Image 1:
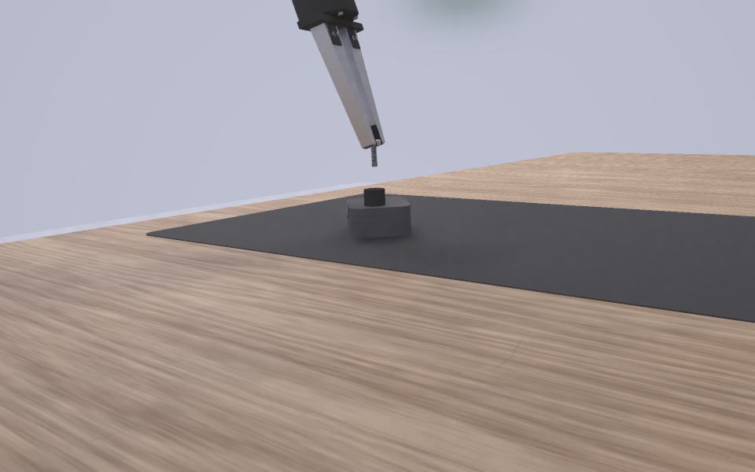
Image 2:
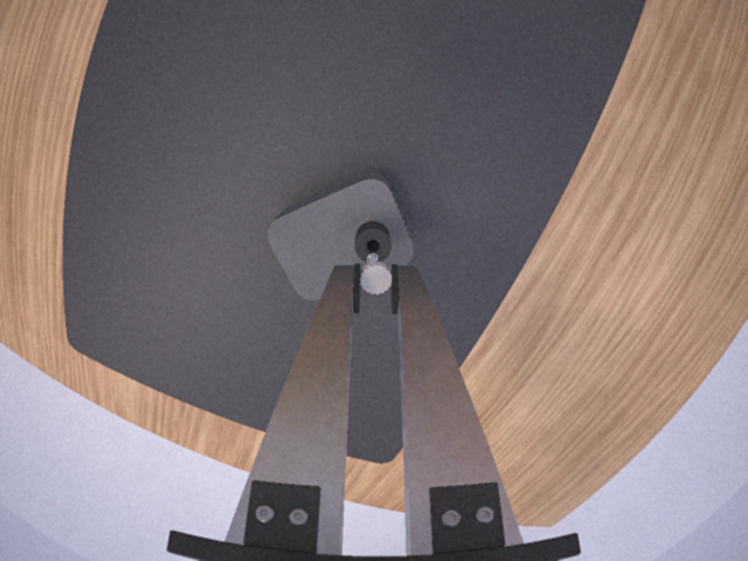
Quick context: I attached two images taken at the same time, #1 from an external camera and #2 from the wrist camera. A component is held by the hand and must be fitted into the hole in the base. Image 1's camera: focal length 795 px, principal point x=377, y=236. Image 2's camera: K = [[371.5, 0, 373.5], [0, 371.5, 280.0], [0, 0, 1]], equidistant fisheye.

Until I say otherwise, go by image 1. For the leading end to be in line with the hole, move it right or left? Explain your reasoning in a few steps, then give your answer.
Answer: Leading end at x=374, y=166, hole at x=374, y=189
Gap along the axis ≈ 18.3 mm
Pushed straight in, it lands at x=375, y=188
Its miss has a component of 1.6 px right
Scale that way ≈ 1.22 px/mm
Offset = 1.6 / 1.22 = 1.3 mm
Answer: Left
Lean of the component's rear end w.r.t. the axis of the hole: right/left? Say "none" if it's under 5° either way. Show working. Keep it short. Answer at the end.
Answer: Leading end at x=374, y=166
10 mm back along its center line: x=374, y=154
If it were straight, that would be at x=374, y=154
The difference has a component of 0.2 px left
At about 1.23 px/mm, that's 0.2 / 1.23 = 0.2 mm
Its rear end leans asin(0.2 / 10) = 1° that way, so its leading end points right
Answer: none
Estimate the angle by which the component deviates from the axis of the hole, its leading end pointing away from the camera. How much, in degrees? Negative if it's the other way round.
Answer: 3
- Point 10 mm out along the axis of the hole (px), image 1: x=373, y=176
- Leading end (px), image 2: x=372, y=258
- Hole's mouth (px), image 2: x=373, y=246
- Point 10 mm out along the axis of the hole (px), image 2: x=373, y=254
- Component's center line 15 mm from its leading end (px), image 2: x=375, y=273
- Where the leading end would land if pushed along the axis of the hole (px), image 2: x=372, y=244
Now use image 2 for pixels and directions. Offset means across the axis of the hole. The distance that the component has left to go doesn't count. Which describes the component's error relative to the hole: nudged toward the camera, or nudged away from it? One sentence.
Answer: It's nudged toward the camera.
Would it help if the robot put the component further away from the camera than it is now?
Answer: Yes
